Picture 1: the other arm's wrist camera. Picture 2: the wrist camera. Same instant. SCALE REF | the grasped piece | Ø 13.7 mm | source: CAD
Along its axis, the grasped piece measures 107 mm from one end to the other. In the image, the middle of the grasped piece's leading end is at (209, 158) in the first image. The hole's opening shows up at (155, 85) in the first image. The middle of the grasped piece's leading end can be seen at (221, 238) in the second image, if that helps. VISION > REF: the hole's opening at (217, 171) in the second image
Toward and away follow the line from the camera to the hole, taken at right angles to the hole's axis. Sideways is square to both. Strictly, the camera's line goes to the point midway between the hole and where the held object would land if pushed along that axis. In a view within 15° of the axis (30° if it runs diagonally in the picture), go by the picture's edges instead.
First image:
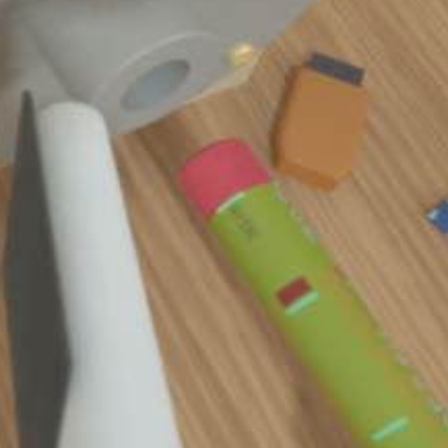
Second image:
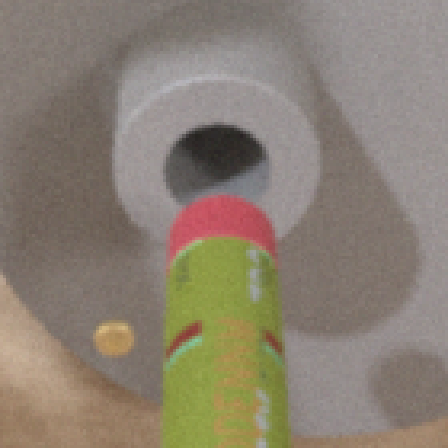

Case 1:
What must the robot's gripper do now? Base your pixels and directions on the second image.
It's lined up and straight, so push it straight in.
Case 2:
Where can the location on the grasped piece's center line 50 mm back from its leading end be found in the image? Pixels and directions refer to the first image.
(386, 408)
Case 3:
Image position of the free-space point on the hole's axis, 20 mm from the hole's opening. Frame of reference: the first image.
(215, 169)
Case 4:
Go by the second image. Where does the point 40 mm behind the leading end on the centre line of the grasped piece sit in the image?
(226, 435)
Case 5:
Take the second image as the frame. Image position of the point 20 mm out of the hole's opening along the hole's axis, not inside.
(219, 248)
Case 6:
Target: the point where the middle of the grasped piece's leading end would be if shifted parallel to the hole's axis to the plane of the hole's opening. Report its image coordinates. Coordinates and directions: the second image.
(220, 171)
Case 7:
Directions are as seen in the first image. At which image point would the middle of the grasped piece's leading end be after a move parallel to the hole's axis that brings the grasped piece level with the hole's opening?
(157, 85)
